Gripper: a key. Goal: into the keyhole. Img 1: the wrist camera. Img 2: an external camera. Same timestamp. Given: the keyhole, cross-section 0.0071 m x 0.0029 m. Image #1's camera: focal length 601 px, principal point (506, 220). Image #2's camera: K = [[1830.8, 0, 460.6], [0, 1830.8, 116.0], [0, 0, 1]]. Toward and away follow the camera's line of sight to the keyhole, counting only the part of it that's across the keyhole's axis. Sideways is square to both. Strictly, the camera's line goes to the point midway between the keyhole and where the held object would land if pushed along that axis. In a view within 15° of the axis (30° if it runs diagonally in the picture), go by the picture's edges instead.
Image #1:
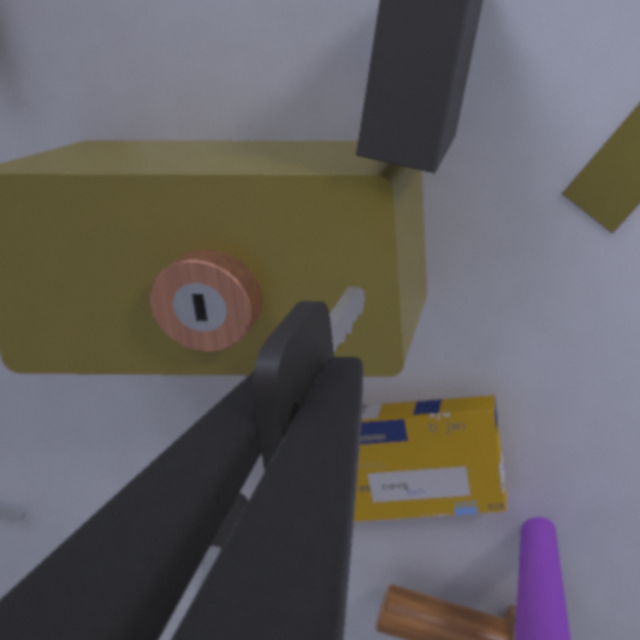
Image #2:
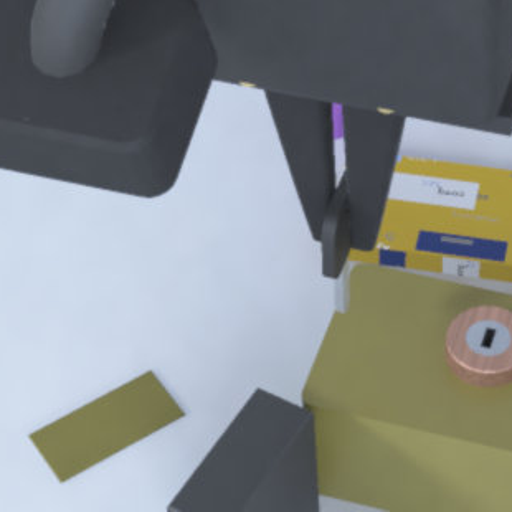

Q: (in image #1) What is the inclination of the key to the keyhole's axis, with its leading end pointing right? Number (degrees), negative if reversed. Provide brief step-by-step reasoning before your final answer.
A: Leading end at (358, 295)
30 mm back along its center line: (312, 369)
If it were straight, that would be at (315, 369)
The difference has a component of 2.5 px left
At about 5.8 px/mm, that's 2.5 / 5.8 = 0.4 mm
Its rear end leans asin(0.4 / 30) = 1° that way, so its leading end points right
Answer: 1
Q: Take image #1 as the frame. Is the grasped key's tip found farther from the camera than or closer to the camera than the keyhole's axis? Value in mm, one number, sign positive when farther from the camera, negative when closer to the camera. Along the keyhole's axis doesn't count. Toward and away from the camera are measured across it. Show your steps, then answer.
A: Image #1: leading end at (358, 295), keyhole at (199, 307)
Image #2: leading end at (342, 309), keyhole at (488, 338)
Let g be the gap along the axis, d the offset away from image #1's camera, and s the offset to the right in image #1
s ≈ 25.0 mm
In image #1 it looks -23.3 mm out along the axis: 0.61 g + 0.79 d - 0.1 s = -23.3
In image #2 it looks -40.6 mm across the axis (right is positive): 0.81 d - 0.59 s = -40.6
Solving: g = 7.2 mm, d = -31.9 mm
Answer: -31.9
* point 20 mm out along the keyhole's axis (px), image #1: (150, 351)
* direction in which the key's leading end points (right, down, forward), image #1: [0.03, -0.31, 0.95]
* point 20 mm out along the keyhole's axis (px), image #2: (490, 291)
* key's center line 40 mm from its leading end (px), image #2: (341, 212)
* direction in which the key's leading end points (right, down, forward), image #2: [-0.04, 0.71, 0.70]
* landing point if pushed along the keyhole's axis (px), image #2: (343, 326)
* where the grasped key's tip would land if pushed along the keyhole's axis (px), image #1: (366, 281)
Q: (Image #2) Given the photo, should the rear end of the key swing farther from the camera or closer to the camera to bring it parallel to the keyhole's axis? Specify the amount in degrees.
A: 0°
